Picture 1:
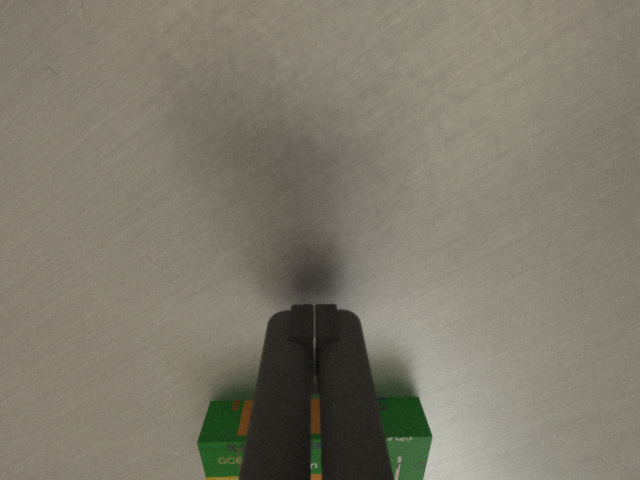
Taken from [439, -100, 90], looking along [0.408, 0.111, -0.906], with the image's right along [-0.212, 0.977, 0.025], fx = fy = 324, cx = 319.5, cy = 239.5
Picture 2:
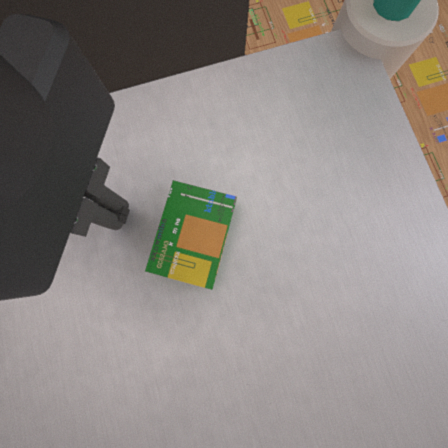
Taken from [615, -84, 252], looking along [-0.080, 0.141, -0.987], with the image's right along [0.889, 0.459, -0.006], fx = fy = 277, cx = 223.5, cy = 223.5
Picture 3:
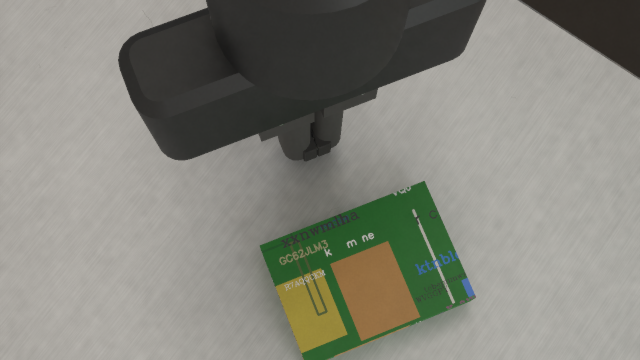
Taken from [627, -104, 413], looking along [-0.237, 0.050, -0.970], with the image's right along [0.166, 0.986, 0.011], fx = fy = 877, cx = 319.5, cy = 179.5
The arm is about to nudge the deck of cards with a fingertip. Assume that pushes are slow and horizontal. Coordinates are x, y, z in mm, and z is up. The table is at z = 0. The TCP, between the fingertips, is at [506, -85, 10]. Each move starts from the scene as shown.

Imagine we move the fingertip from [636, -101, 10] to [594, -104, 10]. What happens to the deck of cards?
It slides, and turns clockwise by about 25° (seen from above).

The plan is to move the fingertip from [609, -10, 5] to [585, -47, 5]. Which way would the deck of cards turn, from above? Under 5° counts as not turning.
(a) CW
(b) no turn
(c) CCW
c

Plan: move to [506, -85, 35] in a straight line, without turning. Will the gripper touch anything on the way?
No

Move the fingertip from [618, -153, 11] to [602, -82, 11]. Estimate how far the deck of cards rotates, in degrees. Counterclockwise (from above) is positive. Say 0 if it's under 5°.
22

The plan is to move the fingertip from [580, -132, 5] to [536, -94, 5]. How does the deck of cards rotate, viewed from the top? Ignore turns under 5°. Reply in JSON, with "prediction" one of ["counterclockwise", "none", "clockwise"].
{"prediction": "clockwise"}

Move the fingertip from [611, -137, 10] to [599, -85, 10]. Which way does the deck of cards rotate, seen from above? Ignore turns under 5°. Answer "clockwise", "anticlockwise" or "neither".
anticlockwise

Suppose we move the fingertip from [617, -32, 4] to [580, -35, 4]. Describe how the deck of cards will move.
It slides, and turns counterclockwise by about 25° (seen from above).

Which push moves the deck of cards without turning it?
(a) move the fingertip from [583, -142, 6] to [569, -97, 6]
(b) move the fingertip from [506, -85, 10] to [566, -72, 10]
(b)

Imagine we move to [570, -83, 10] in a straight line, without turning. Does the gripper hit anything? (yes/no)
yes

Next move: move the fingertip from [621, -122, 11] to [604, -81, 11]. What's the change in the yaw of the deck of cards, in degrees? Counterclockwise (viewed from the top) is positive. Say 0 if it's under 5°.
21
